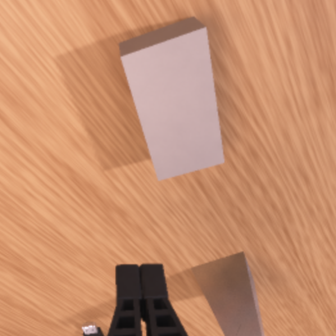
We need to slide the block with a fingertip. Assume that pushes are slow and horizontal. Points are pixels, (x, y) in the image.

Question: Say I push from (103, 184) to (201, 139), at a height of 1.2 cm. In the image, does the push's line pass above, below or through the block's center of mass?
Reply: Below it

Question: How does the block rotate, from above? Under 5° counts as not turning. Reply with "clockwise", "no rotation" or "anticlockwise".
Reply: anticlockwise
